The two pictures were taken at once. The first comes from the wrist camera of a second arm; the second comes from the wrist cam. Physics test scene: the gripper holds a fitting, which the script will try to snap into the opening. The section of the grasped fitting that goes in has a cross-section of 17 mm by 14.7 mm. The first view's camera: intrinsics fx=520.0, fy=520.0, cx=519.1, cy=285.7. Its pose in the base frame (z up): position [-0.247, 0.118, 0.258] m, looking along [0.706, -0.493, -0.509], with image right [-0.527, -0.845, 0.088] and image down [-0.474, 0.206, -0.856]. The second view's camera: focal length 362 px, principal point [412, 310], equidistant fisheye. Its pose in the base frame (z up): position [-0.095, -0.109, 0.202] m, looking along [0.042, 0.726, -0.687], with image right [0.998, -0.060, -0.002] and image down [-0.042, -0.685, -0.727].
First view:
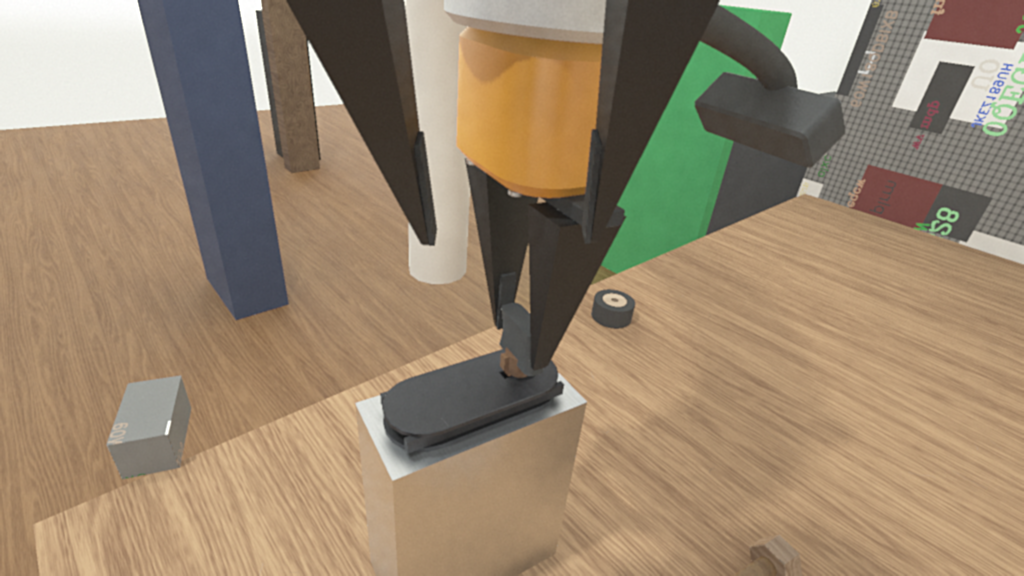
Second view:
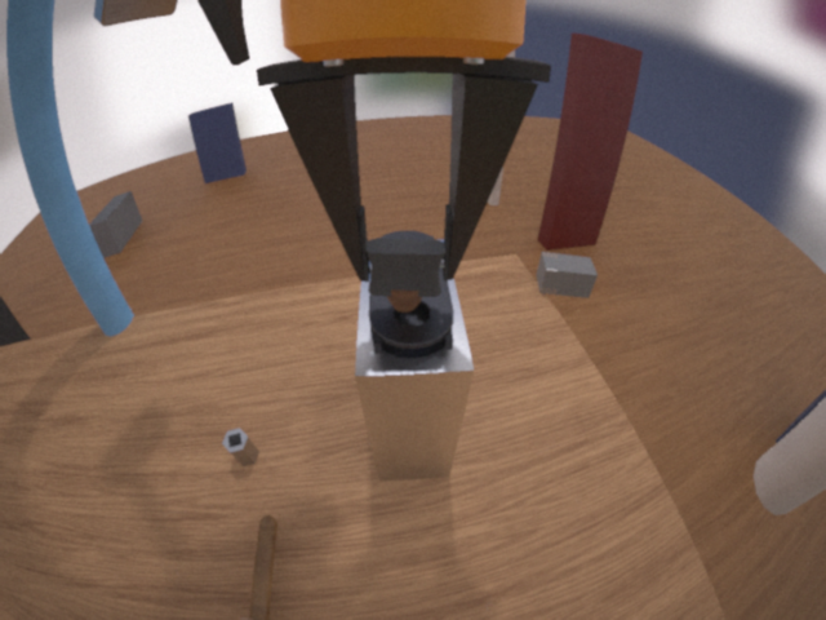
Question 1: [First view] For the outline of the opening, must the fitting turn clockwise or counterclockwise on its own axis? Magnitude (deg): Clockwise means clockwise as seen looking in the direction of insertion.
Counterclockwise, 3 degrees
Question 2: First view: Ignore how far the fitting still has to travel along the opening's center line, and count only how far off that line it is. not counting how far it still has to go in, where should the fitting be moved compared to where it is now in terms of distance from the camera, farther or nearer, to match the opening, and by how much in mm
farther, 4.1 mm
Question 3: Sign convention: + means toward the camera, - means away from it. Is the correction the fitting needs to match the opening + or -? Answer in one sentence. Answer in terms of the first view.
The correction is -.
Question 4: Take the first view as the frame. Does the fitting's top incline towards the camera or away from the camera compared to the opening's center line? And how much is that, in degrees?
Away, 2 degrees
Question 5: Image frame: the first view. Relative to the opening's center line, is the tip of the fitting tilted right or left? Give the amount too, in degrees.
Right, 1 degree
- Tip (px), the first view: [519, 370]
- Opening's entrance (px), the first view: [520, 369]
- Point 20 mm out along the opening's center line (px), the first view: [524, 335]
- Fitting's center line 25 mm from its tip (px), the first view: [523, 326]
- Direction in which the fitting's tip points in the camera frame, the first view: [-0.07, 0.87, 0.48]
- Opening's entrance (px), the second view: [412, 311]
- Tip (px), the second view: [404, 303]
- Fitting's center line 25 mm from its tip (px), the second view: [405, 255]
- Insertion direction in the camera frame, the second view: [0.00, 0.73, 0.69]
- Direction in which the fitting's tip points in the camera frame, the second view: [-0.03, 0.73, 0.68]
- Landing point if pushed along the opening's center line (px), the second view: [404, 307]
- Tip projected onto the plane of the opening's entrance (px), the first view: [519, 374]
